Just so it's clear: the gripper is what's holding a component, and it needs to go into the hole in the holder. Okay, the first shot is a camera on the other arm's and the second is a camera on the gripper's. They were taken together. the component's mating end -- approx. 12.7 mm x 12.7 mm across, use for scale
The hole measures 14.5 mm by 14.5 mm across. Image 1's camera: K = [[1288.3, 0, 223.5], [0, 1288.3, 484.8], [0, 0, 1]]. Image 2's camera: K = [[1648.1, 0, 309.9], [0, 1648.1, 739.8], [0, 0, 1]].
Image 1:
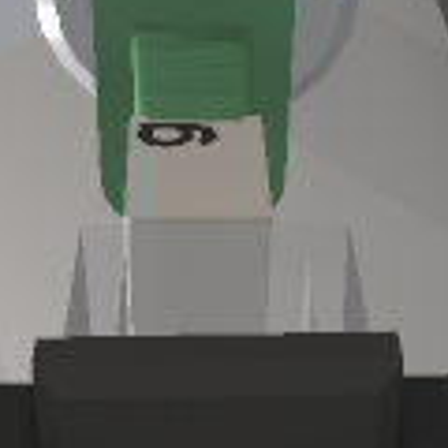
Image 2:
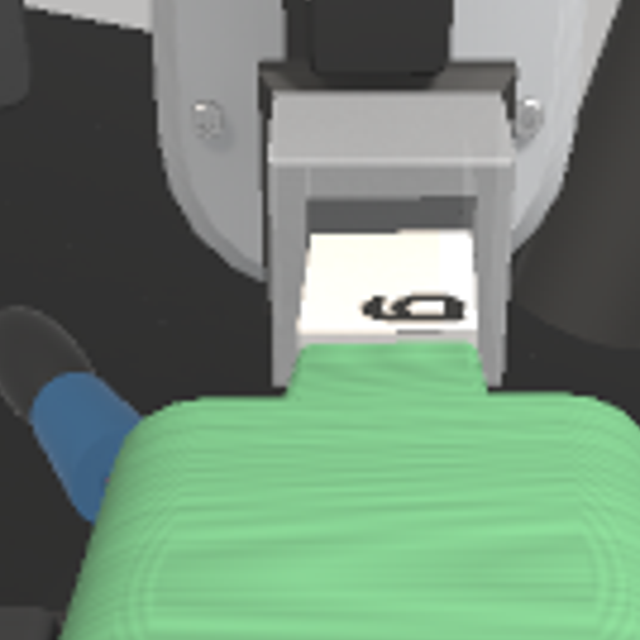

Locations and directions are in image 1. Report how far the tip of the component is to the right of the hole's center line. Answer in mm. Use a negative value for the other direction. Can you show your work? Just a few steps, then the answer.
Tip at [198, 279], hole at [216, 334]
Gap along the axis ≈ 9.1 mm
Pushed straight in, it lands at [197, 334]
Its miss has a component of 18.9 px left
Scale that way ≈ 12.03 px/mm
Offset = 18.9 / 12.03 = 1.6 mm
=> -1.6
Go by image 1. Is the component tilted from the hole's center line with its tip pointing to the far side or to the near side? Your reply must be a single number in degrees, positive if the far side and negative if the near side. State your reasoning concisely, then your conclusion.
Tip at [198, 279]
50 mm back along its center line: [192, 54]
If it were straight, that would be at [198, 68]
The difference has a component of 14.8 px to the near side
At about 8.32 px/mm, that's 14.8 / 8.32 = 1.8 mm
Its back end leans asin(1.8 / 50) = 2° that way, so its tip points to the far side
=> +2
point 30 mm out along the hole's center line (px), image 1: [214, 175]
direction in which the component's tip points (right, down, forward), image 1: [0.03, 0.65, -0.76]
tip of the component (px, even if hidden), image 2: [392, 305]
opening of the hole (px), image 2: [389, 279]
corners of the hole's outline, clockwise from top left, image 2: [305, 197], [477, 196], [468, 355], [307, 356]
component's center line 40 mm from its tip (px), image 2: [383, 561]
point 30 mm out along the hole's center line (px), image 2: [398, 445]
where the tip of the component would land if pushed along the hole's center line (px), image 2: [389, 261]
